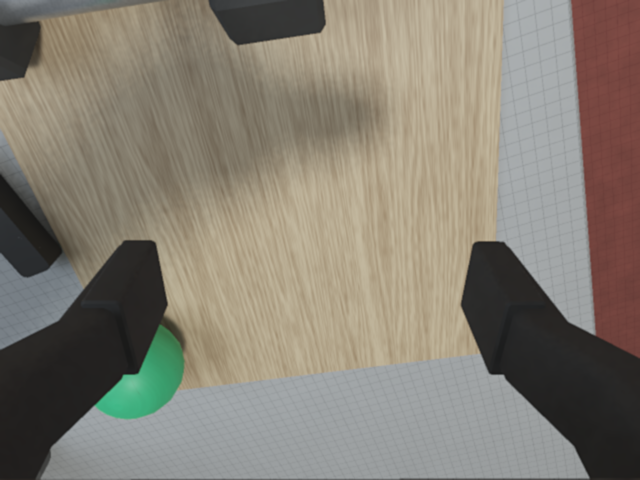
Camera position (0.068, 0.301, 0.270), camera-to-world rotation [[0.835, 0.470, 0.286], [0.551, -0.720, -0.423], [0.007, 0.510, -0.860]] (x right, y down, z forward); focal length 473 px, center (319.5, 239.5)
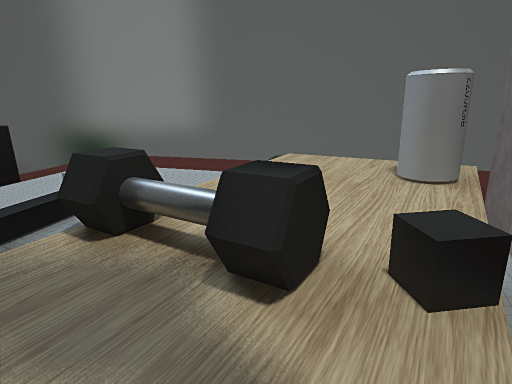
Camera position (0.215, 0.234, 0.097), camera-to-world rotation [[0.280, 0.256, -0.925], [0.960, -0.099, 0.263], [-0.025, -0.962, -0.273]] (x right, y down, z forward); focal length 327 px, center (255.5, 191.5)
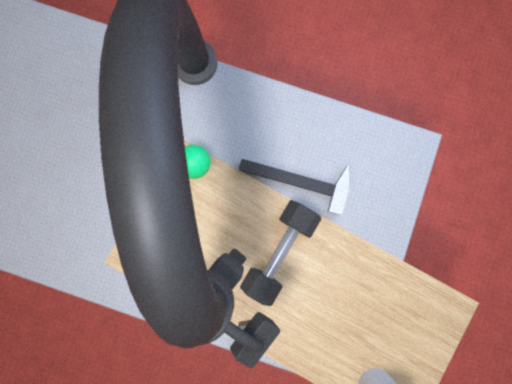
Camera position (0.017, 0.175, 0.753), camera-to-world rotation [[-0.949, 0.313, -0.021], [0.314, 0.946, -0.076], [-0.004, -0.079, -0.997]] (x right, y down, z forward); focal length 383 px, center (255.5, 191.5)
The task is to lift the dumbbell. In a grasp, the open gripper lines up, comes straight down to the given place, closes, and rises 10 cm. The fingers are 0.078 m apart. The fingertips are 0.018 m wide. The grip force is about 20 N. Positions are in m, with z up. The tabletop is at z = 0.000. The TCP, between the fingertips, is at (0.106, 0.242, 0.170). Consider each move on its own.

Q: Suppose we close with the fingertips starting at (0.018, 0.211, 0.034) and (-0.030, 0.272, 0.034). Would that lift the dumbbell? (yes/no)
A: no

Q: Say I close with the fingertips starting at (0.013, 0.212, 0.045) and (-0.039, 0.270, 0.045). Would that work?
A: No.
